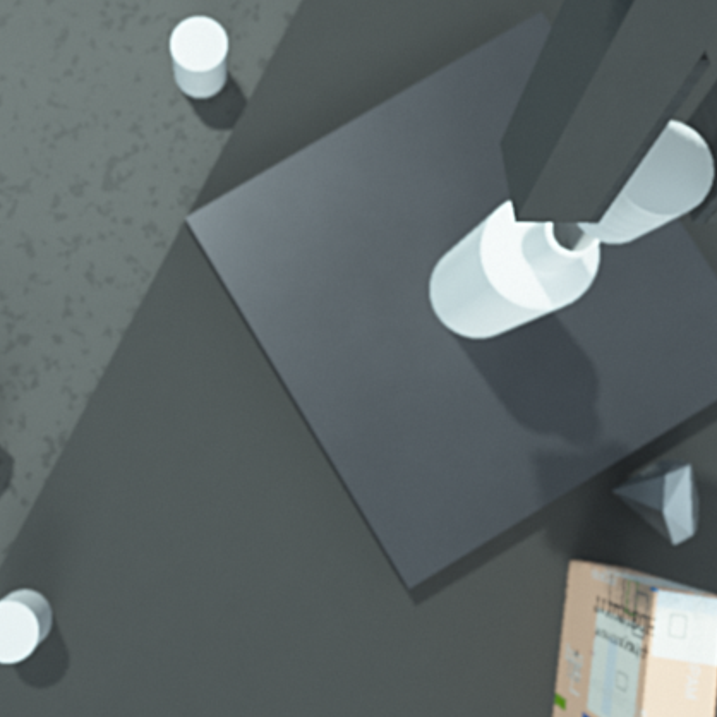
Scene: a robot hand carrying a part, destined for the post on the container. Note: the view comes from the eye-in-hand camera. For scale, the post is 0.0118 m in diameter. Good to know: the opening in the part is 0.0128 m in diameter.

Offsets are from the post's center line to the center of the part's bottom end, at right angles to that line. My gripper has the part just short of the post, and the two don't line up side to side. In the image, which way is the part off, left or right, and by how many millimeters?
Left, 1 mm
